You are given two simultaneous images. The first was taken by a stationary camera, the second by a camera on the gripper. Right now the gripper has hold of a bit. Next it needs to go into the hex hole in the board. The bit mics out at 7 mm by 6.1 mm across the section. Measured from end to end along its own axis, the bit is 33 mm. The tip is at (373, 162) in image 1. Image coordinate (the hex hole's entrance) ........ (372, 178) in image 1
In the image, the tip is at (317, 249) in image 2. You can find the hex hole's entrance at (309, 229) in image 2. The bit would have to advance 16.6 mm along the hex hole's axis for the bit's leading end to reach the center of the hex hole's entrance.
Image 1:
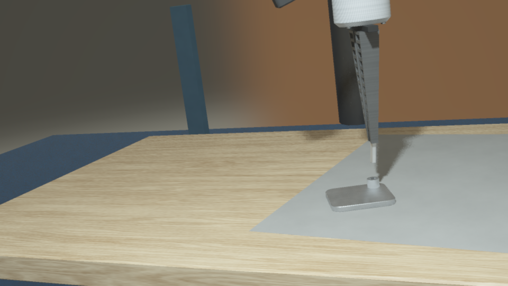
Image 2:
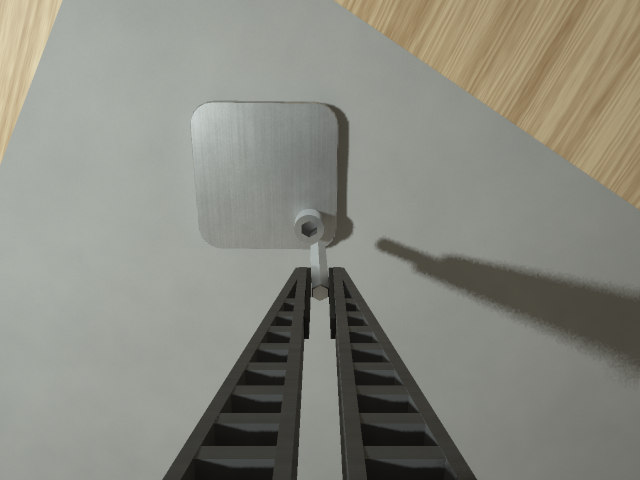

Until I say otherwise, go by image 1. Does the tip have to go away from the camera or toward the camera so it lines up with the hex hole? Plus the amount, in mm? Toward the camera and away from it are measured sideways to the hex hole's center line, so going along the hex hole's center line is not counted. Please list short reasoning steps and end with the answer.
Image 1: tip at (373, 162), hex hole at (372, 178)
Image 2: tip at (317, 249), hex hole at (309, 229)
Let g be the gap along the axis, d the offset away from image 1's camera, and s the offset to the right in image 1
s ≈ 2.1 mm
In image 1 it looks 17.2 mm out along the axis: 0.96 g + 0.3 d = 17.2
In image 2 it looks 4.1 mm across the axis (right is positive): 0.99 d - 0.13 s = 4.1
Solving: g = 16.5 mm, d = 4.4 mm
Final answer: toward, 4.4 mm
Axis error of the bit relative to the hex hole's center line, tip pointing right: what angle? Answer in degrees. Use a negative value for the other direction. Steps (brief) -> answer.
Tip at (373, 162)
20 mm back along its center line: (373, 144)
If it were straight, that would be at (371, 144)
The difference has a component of 1.7 px right
At about 0.94 px/mm, that's 1.7 / 0.94 = 1.8 mm
Its rear end leans asin(1.8 / 20) = 5° that way, so its tip points left
Final answer: -5
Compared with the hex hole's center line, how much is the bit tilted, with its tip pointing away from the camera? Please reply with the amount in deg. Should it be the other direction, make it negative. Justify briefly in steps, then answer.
If it were straight, the bit would be seen about 74° from end-on
It's seen about 77° from end-on
Its rear end leans 77 - 74 = 3° away from the camera, so its tip points toward the camera
Final answer: -3
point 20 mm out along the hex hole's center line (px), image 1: (371, 160)
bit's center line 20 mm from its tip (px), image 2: (319, 273)
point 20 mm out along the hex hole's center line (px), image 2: (308, 245)
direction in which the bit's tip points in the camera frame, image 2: [-0.03, -0.43, 0.90]
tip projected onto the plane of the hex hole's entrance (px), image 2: (318, 235)
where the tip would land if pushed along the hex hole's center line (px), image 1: (374, 177)
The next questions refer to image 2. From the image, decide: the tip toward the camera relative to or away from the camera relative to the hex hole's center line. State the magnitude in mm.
away, 2.7 mm
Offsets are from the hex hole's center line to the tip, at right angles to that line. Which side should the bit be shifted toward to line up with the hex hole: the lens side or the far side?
the lens side
